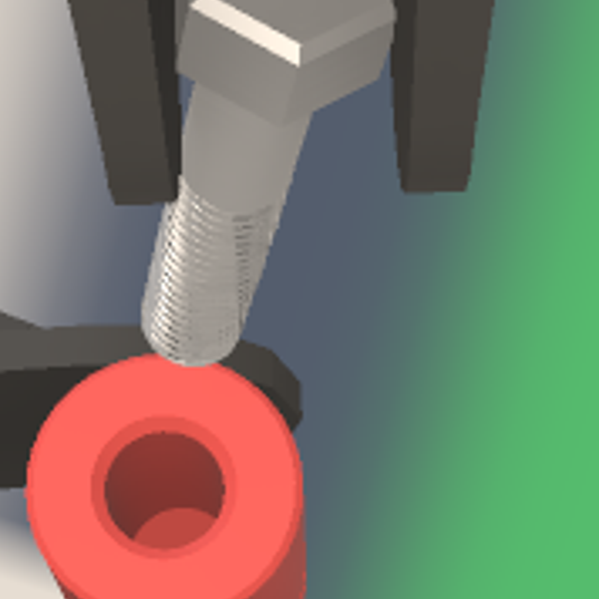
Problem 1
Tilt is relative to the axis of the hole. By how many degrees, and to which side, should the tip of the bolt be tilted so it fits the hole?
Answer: 11.8° to the right
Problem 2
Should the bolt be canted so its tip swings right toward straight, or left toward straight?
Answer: Right
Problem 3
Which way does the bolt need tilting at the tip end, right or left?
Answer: Right
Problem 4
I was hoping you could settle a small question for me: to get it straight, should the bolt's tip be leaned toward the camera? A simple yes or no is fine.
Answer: No
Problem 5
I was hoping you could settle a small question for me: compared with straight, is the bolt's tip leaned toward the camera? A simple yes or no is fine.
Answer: Yes
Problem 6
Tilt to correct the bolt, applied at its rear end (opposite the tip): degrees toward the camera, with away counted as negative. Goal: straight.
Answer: 6.9°
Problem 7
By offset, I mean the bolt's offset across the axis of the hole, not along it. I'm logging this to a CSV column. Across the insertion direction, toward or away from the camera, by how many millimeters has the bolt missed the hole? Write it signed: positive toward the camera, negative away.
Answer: -4.9
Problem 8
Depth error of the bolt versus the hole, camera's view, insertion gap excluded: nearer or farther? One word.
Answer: farther
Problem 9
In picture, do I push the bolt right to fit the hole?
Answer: No
